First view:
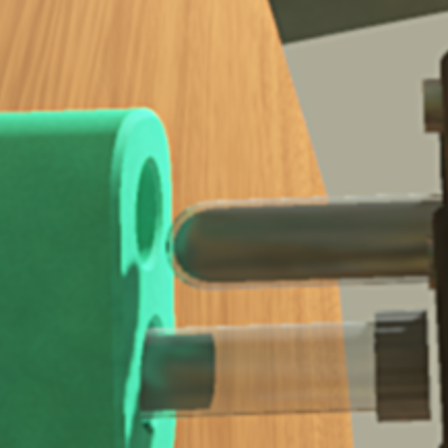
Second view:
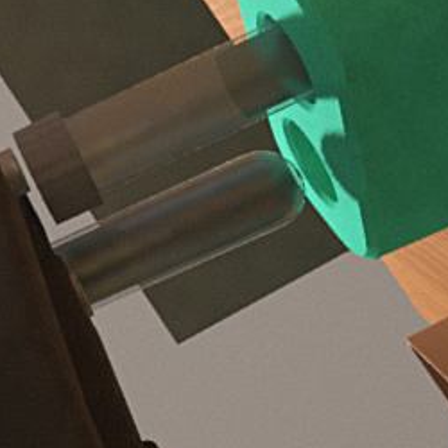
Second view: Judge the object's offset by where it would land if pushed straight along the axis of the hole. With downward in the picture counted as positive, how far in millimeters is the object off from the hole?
+1 mm

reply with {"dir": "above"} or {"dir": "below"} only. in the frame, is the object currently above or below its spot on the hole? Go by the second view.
{"dir": "below"}

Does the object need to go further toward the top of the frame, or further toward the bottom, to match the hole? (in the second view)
Further toward the top

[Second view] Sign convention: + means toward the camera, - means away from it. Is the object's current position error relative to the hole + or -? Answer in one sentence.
The error is +.

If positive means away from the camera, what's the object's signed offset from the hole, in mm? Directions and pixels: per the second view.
-5 mm
